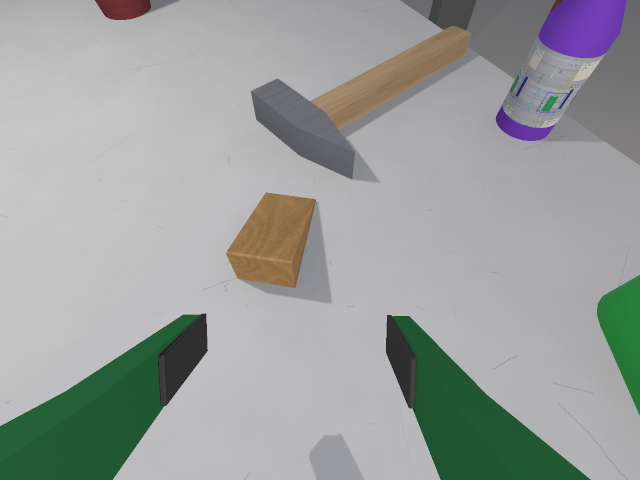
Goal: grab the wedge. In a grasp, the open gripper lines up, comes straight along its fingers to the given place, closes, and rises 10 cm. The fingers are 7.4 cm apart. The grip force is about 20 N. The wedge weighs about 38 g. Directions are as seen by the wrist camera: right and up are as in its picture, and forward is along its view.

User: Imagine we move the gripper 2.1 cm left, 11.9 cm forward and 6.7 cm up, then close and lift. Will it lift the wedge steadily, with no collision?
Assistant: Yes.

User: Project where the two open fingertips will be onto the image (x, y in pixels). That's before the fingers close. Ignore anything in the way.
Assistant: (231, 203) and (328, 203)
